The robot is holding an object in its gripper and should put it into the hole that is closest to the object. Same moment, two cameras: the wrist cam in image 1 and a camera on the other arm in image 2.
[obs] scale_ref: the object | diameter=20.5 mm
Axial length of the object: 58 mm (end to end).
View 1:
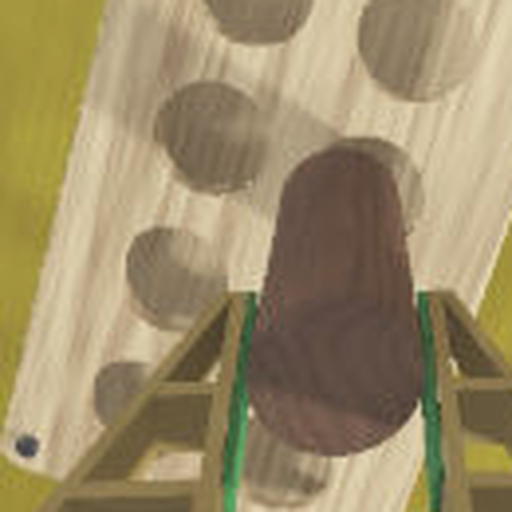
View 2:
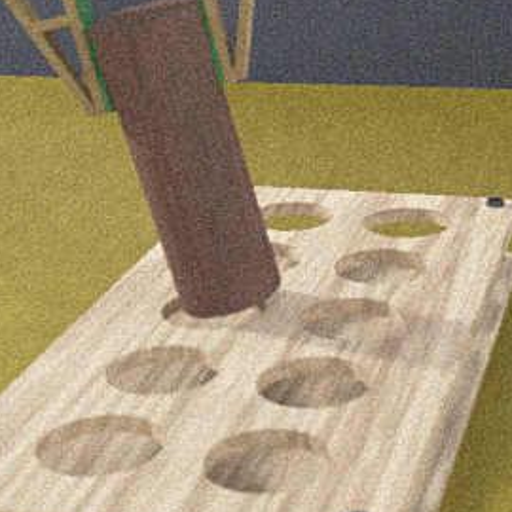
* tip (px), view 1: (340, 205)
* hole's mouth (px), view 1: (365, 193)
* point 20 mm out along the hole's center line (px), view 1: (337, 237)
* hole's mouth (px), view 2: (213, 308)
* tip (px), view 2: (232, 293)
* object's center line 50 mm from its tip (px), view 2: (156, 55)
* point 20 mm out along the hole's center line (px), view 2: (207, 213)
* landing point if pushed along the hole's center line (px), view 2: (232, 304)
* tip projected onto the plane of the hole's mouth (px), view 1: (343, 200)
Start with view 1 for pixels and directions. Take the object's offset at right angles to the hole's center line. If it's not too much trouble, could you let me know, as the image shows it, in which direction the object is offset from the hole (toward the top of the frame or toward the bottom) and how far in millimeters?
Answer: Toward the bottom of the frame, 1 mm
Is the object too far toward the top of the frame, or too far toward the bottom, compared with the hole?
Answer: Too far toward the bottom
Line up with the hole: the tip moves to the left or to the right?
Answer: right
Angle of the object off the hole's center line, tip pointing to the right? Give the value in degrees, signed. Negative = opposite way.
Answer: -13
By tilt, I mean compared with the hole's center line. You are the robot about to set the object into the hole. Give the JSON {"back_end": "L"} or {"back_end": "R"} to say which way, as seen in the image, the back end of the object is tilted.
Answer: {"back_end": "R"}
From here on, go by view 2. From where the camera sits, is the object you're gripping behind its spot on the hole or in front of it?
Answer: Behind
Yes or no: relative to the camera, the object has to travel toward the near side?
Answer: Yes
